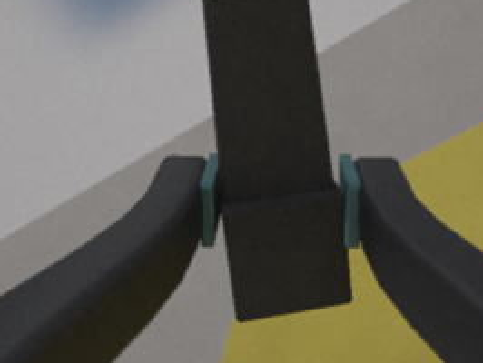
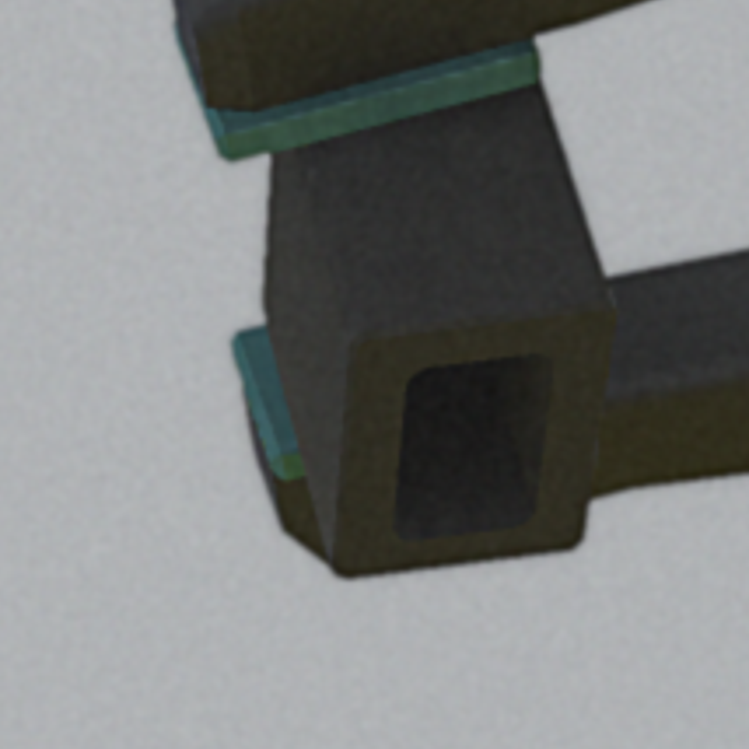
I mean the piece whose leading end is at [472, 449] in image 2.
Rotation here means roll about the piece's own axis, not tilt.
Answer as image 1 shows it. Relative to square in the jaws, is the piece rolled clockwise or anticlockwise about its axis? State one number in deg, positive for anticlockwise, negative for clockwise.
8
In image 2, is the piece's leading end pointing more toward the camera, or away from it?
Toward
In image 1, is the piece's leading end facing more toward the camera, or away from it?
Away
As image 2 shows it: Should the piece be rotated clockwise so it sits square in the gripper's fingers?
No
